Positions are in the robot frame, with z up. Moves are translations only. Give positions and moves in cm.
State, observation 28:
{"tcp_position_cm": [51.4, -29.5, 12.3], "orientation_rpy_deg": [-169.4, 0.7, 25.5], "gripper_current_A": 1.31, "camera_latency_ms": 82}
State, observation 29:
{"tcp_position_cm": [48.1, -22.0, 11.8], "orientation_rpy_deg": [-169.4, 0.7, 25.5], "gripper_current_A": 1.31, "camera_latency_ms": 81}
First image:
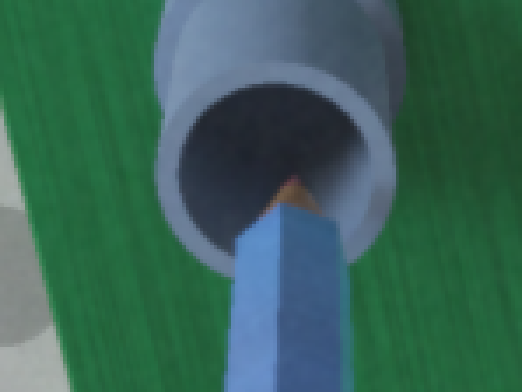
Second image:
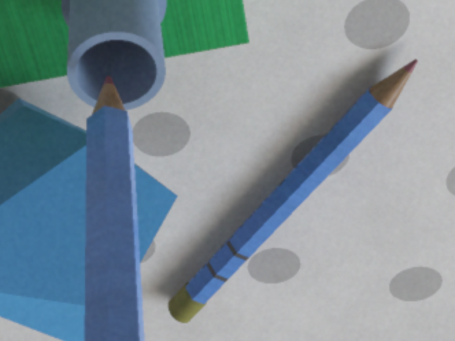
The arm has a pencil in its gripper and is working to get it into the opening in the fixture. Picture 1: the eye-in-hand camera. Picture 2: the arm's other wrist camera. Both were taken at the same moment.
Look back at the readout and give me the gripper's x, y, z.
[48.1, -22.0, 11.8]

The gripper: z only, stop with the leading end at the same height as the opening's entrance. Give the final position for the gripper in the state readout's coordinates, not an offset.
[48.1, -22.0, 11.6]

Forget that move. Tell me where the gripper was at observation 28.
[51.4, -29.5, 12.3]
